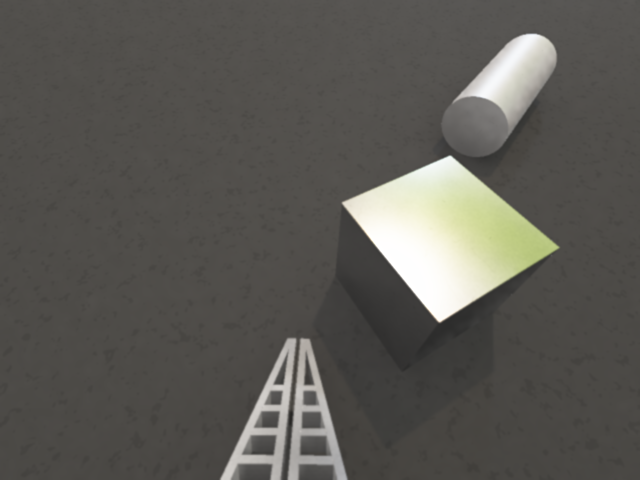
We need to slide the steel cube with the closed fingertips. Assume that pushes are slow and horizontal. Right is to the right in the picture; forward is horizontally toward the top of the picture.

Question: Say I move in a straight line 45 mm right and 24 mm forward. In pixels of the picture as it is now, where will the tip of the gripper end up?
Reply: (399, 292)

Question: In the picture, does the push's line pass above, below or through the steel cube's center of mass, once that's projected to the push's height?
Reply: Through it

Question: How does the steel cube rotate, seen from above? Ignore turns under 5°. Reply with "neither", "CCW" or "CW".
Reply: neither
